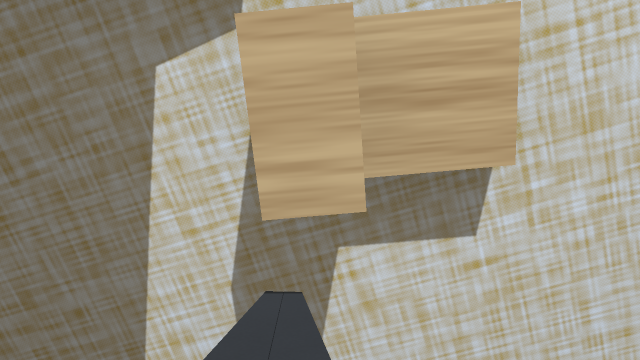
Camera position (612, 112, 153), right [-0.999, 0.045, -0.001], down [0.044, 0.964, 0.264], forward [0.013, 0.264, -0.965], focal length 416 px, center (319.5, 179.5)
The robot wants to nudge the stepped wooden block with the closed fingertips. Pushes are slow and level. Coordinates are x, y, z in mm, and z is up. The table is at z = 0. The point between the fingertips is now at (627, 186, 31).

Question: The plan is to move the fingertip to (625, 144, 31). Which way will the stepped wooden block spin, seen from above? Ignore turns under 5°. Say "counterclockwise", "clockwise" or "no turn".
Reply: clockwise

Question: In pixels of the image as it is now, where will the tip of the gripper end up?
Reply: (284, 177)

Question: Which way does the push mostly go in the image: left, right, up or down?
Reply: up

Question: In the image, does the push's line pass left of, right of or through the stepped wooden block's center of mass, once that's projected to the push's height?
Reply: Left of it
